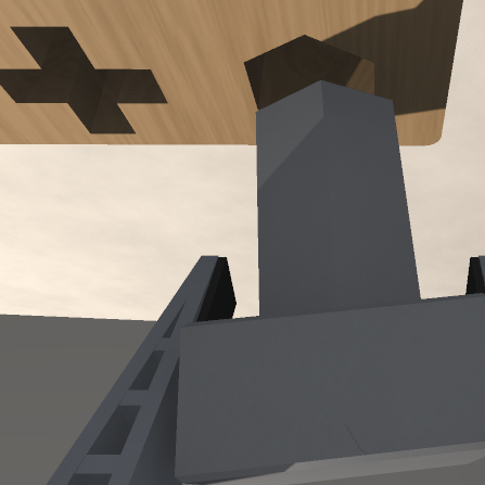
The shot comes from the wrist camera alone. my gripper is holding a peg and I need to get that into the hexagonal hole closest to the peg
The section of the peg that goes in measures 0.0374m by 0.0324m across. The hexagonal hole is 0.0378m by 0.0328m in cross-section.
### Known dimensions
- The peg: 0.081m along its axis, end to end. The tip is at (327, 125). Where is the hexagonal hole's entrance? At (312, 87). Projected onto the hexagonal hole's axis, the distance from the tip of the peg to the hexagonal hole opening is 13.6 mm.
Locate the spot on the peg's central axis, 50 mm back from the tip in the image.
(342, 316)

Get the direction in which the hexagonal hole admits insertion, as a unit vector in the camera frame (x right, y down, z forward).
[0.00, -0.89, 0.45]

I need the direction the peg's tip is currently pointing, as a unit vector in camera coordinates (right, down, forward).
[-0.11, -0.90, 0.43]

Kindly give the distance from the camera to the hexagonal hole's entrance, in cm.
15.8 cm

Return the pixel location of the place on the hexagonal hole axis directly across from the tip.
(309, 129)

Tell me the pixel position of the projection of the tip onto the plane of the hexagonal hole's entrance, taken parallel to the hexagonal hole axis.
(329, 82)

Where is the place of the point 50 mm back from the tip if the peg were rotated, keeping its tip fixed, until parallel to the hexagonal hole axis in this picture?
(316, 316)

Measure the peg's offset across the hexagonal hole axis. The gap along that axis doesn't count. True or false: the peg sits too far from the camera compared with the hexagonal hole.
False

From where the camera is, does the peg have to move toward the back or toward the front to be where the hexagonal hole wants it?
back

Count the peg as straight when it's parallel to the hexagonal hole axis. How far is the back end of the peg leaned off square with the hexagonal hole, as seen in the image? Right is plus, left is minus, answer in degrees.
6°

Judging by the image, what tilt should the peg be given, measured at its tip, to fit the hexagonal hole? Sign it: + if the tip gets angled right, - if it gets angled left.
6°
